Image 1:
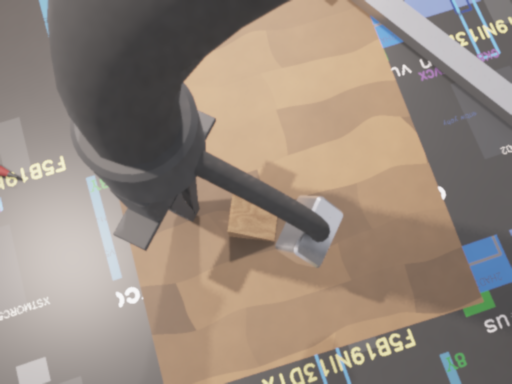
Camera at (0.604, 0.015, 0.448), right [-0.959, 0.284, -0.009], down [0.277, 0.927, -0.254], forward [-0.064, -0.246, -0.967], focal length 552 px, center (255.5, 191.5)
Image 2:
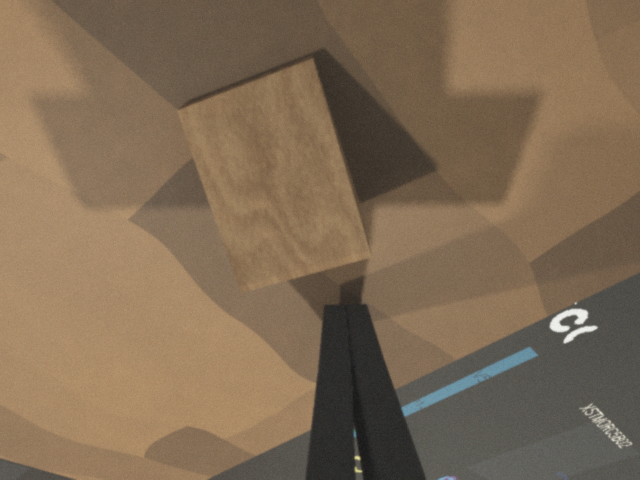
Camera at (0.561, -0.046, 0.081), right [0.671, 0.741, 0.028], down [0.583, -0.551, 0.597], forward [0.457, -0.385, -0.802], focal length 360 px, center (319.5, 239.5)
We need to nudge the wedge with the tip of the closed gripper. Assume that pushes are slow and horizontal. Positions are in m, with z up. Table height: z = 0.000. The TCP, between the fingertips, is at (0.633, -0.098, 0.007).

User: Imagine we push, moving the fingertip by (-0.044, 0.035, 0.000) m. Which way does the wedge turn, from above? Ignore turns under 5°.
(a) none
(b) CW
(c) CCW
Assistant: c
